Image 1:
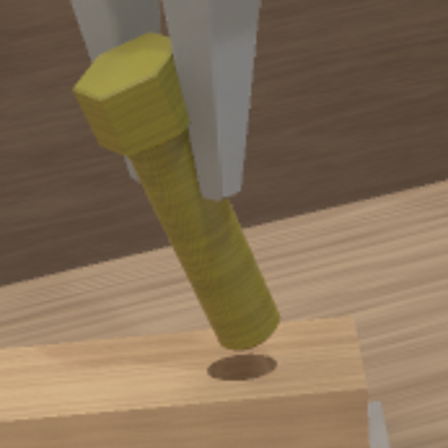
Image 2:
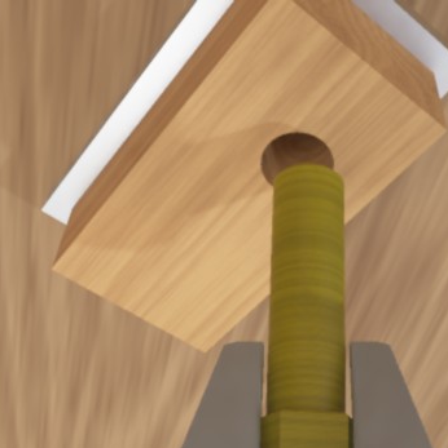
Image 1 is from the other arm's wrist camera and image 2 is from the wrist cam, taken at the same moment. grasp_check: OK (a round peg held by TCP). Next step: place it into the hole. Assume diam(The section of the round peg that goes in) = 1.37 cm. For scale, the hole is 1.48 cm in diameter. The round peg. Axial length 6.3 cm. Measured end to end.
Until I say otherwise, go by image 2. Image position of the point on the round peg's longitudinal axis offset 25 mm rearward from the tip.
x=307, y=295
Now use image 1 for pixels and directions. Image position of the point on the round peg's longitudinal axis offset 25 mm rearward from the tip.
x=205, y=234
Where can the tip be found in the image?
x=251, y=332
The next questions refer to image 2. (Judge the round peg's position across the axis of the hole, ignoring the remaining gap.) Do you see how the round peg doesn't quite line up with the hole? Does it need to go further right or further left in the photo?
It needs to go further left.
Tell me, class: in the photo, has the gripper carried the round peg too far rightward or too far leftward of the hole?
It has carried it too far rightward.
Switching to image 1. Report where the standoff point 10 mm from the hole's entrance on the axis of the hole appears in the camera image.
x=237, y=321
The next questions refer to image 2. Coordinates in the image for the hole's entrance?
x=297, y=164
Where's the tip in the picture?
x=308, y=179
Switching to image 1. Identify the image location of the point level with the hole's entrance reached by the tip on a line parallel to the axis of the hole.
x=254, y=367
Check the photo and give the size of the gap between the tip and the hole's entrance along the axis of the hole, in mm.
7.6
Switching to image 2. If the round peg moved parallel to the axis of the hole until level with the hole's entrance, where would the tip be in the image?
x=308, y=158
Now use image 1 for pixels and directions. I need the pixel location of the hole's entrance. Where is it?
x=241, y=367
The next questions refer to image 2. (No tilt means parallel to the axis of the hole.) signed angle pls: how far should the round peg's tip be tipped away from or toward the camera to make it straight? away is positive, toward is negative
+22°
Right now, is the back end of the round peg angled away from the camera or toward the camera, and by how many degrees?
Away from the camera, 22 degrees
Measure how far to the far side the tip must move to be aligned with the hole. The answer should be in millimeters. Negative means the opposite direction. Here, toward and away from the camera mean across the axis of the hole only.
1.5
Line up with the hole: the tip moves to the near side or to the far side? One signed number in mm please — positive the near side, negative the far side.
-1.5
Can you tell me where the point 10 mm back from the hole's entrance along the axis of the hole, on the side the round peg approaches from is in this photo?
x=296, y=193
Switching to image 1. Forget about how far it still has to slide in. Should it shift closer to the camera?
No
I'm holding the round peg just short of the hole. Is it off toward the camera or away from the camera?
It's off toward the camera.
